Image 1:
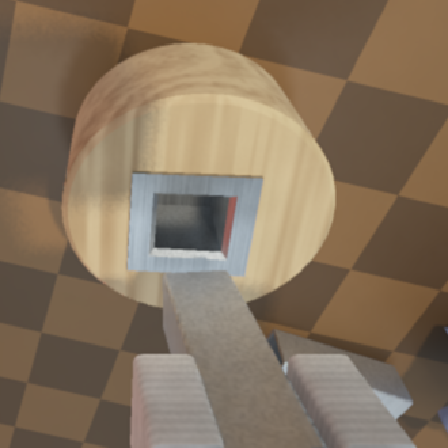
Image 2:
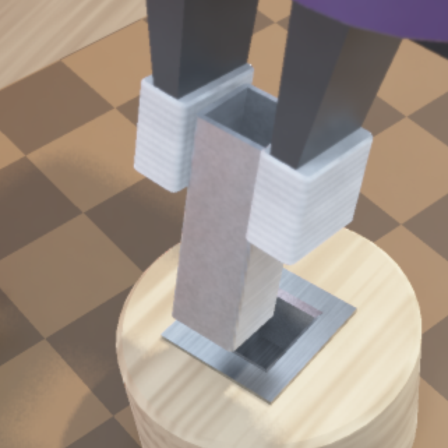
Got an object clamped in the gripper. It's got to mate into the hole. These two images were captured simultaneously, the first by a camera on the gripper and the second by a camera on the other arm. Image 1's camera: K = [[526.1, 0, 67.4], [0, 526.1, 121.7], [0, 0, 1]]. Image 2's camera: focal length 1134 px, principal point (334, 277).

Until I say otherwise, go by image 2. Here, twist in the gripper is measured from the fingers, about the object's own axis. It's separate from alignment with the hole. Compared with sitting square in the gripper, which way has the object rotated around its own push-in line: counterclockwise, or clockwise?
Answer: It has rotated counterclockwise, by 3 degrees.
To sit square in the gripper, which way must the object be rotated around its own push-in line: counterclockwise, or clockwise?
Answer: It must be rotated clockwise, by 3 degrees.
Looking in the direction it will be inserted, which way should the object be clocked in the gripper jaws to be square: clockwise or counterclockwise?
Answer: Clockwise
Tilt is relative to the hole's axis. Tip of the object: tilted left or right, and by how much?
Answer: Left by 13°
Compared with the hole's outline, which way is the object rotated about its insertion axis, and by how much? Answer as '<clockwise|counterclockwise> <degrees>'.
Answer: counterclockwise 3
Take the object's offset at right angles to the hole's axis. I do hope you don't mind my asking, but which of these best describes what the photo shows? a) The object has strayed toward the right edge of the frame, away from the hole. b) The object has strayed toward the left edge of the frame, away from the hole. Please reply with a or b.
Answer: b
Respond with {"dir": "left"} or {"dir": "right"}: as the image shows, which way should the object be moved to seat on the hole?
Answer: {"dir": "right"}
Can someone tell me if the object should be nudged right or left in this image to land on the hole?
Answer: It should be nudged right.
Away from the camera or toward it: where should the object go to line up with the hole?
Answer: Away from it
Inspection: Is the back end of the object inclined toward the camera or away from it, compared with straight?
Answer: The back end is inclined 6° away from the camera.
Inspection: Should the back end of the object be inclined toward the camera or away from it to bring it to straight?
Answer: The back end should be inclined 6° toward the camera.
